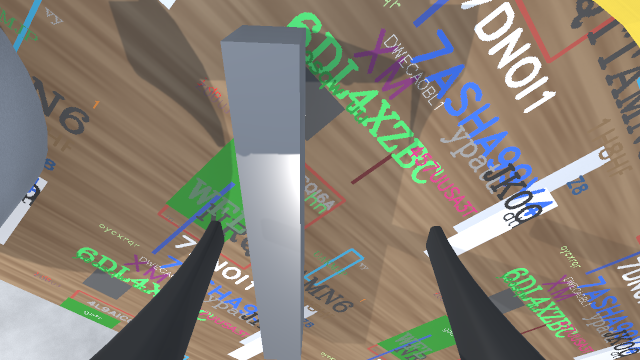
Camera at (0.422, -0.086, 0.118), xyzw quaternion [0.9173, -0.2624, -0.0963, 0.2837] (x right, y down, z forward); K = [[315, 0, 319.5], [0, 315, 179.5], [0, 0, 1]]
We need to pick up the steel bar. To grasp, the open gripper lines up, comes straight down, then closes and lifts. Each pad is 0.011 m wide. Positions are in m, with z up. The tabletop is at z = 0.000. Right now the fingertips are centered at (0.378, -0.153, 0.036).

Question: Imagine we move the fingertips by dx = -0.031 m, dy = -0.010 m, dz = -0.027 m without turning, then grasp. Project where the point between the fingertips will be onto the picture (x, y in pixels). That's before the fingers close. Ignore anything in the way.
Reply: (282, 230)

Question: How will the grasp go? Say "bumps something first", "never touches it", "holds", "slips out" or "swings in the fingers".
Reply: holds

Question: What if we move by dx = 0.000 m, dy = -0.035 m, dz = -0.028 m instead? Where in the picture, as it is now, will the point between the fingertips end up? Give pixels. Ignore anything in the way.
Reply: (363, 236)

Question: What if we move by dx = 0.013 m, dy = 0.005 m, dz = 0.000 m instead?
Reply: (349, 209)

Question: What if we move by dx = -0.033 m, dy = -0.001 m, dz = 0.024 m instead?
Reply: (241, 321)

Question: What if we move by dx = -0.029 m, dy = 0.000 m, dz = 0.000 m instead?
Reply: (261, 261)

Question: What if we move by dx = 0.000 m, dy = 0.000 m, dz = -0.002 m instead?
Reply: (324, 230)
